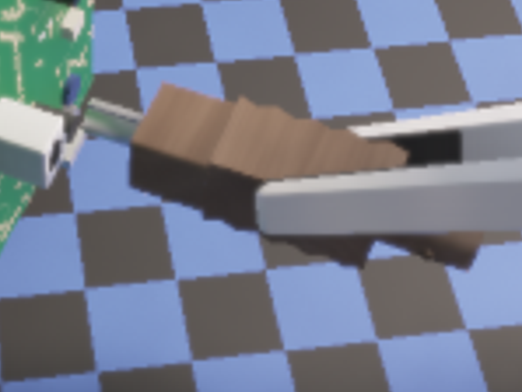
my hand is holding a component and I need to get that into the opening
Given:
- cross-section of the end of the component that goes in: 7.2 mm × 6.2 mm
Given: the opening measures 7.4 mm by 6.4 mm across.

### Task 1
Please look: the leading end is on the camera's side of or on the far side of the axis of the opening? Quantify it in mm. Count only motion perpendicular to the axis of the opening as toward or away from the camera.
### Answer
Hard to tell from this view: somewhere between 4.0 mm to the camera's side and 6.0 mm to the far side. A closer look or another angle would help.

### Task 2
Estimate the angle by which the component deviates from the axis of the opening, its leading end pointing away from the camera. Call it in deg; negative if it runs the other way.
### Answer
+2

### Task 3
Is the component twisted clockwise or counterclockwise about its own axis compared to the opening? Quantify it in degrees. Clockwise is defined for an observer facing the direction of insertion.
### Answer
Hard to tell from this view: probably between 38 degrees clockwise and 4 degrees counterclockwise. A closer look or another angle would help.
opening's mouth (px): [55, 154]
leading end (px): [89, 116]
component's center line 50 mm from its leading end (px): [350, 201]
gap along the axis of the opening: 2.9 mm
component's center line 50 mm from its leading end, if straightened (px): [349, 203]
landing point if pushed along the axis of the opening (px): [74, 111]
